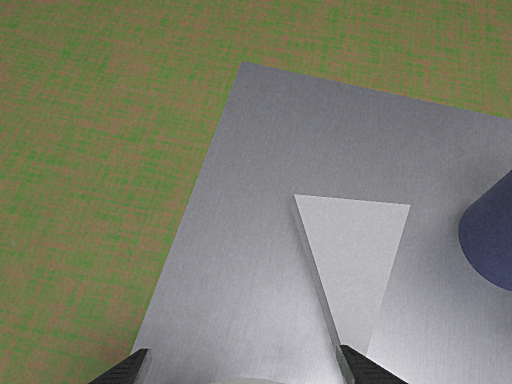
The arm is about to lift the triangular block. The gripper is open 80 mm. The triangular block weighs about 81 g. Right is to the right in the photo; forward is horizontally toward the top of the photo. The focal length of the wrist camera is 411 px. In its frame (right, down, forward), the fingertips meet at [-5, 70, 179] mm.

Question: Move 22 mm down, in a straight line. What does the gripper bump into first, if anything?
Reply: Nothing
